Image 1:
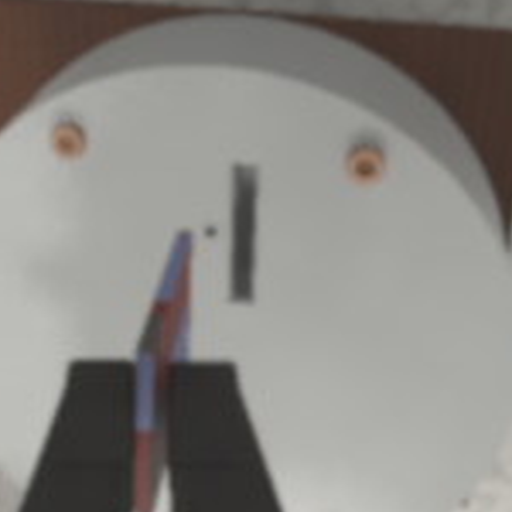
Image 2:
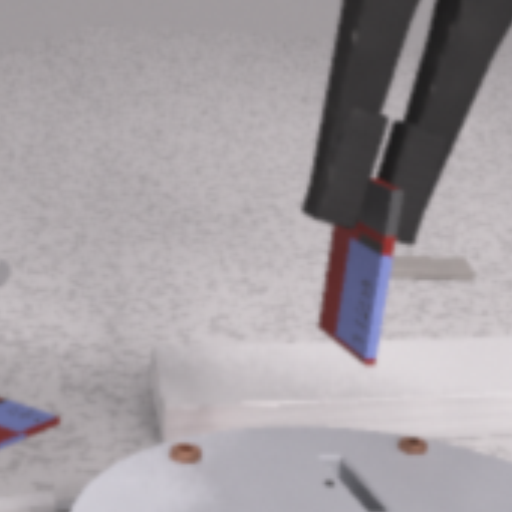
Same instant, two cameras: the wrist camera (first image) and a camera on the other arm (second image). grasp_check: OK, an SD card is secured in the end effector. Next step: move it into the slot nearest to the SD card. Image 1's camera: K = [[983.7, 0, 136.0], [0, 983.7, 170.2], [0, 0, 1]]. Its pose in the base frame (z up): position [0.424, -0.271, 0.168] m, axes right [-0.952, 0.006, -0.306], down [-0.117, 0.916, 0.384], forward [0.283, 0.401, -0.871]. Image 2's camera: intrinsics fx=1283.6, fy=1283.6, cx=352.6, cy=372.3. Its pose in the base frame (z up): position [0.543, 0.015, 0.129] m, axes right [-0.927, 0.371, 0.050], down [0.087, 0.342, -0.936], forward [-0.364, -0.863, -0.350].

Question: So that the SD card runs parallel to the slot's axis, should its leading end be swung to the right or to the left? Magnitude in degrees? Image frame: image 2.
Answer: Right, 1°
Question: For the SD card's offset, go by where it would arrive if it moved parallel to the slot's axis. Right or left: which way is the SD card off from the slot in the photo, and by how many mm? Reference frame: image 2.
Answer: Left, 5.5 mm
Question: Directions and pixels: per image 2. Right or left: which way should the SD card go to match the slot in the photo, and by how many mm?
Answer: Right, 5.5 mm
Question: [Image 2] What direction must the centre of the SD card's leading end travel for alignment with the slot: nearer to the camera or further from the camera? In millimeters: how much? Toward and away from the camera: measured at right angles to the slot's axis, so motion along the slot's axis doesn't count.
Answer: Further, 0.4 mm
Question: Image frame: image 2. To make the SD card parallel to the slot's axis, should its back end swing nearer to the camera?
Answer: Yes
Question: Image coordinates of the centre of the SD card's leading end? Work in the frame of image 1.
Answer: (183, 304)
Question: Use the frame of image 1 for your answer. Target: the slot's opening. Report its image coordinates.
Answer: (242, 234)
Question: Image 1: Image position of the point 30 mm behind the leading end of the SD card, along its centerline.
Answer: (147, 429)
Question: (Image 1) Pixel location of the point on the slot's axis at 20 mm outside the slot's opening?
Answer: (226, 294)
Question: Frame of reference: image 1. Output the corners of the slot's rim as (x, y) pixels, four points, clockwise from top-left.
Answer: (233, 164), (257, 166), (251, 301), (228, 299)
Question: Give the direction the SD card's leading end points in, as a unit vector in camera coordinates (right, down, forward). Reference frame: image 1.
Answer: [0.19, -0.37, 0.91]
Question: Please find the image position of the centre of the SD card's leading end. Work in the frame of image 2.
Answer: (345, 346)
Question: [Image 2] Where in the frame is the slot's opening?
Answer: (355, 482)
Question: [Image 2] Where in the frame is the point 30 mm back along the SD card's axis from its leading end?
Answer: (369, 188)
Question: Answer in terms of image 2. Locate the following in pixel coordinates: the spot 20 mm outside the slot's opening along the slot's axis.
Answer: (368, 386)
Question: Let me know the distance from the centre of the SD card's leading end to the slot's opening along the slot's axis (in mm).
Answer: 27.4 mm
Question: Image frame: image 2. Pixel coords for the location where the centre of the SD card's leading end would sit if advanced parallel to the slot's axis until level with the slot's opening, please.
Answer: (327, 479)
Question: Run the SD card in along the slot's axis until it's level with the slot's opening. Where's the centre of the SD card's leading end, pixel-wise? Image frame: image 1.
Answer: (213, 222)
